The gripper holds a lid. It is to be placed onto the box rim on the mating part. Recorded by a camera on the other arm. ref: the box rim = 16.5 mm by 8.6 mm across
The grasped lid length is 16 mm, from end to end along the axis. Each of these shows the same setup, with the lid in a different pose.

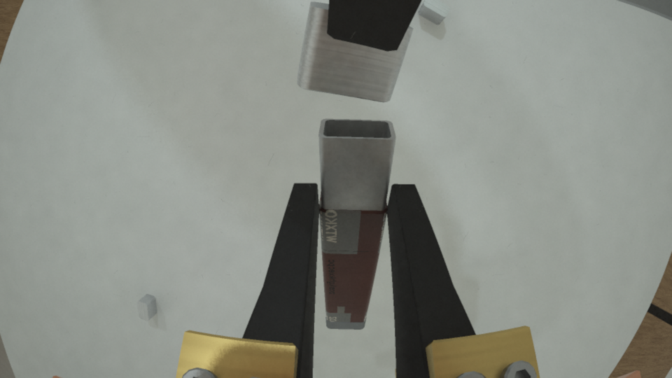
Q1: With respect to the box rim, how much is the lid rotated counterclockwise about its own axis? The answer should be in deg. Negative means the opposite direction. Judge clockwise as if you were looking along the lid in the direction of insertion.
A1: 7
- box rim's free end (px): [357, 128]
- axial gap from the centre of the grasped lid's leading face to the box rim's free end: 9.2 mm

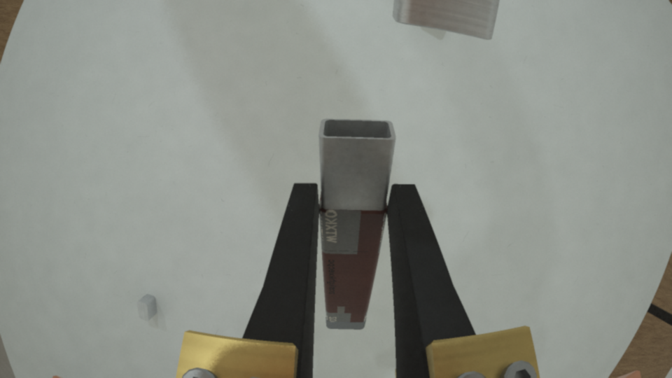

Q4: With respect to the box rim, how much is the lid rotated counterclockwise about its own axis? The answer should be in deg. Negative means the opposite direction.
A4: -4
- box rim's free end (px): [357, 128]
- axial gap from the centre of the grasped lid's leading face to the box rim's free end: 23.5 mm

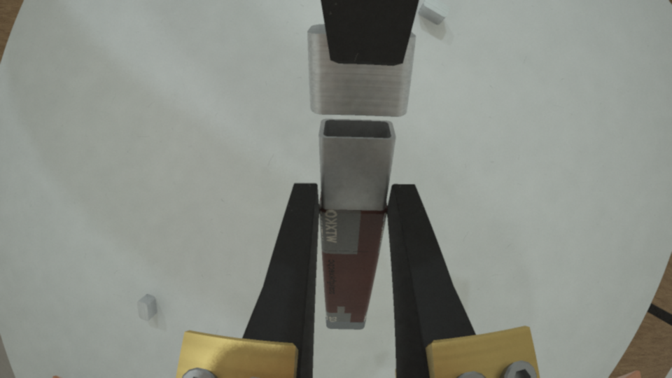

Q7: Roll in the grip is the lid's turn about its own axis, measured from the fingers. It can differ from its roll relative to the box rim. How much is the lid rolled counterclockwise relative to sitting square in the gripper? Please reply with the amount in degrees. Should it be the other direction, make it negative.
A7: 0

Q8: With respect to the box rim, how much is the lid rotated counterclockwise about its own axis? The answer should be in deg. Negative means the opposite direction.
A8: 0
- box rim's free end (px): [357, 128]
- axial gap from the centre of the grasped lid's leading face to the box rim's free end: 6.0 mm

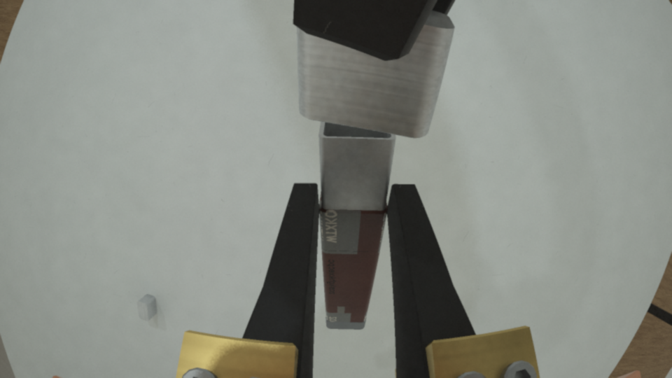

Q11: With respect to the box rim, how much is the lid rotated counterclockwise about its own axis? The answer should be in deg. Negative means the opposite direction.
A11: -11
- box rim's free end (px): [357, 128]
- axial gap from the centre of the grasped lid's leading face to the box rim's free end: 11.9 mm

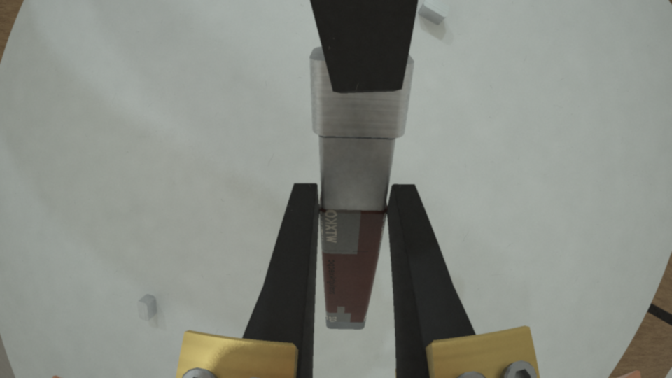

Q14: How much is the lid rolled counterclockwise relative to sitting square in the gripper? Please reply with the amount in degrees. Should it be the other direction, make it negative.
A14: -1

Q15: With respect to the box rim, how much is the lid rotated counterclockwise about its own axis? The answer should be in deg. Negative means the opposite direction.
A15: 0
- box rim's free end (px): [357, 128]
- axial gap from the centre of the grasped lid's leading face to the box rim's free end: 1.0 mm

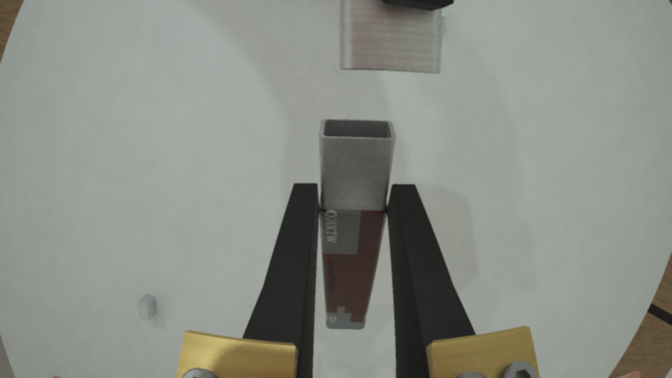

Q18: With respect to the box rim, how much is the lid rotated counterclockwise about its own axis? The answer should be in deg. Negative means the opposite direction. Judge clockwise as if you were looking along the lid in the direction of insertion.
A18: 0
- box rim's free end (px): [357, 128]
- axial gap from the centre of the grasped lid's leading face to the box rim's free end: 13.6 mm

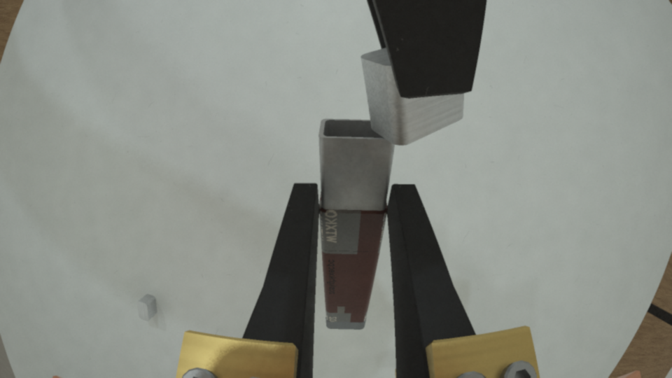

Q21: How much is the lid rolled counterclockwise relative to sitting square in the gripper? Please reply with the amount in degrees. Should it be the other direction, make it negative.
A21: 30

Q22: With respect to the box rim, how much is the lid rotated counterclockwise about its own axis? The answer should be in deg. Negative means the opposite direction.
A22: 30
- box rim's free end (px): [357, 128]
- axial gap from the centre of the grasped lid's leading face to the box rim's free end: 3.1 mm

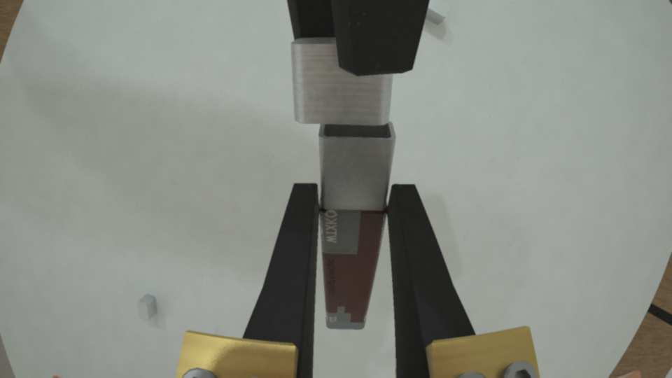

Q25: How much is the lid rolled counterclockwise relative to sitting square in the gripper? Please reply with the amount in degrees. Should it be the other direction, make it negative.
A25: -28

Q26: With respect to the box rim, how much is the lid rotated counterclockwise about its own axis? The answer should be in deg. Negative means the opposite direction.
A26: 0
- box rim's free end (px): [357, 128]
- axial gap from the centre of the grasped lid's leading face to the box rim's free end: 3.3 mm
